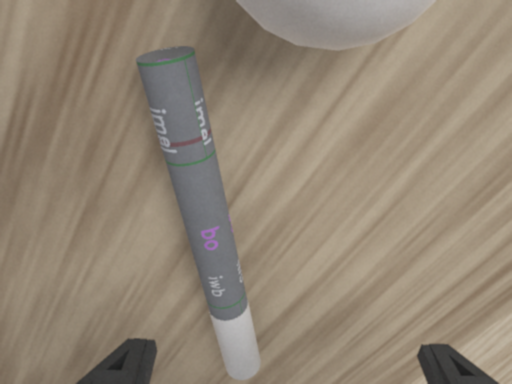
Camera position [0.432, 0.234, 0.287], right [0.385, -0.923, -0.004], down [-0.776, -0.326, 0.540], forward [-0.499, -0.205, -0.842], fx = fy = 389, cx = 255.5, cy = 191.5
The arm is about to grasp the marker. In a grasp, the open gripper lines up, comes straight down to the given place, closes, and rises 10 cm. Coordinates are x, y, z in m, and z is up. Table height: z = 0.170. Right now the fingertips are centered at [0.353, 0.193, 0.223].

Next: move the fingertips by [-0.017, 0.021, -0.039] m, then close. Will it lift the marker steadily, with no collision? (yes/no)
no

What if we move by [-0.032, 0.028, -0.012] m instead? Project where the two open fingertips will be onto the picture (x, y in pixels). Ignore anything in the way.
[50, 350] and [268, 354]

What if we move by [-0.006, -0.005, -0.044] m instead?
[191, 253] and [377, 256]
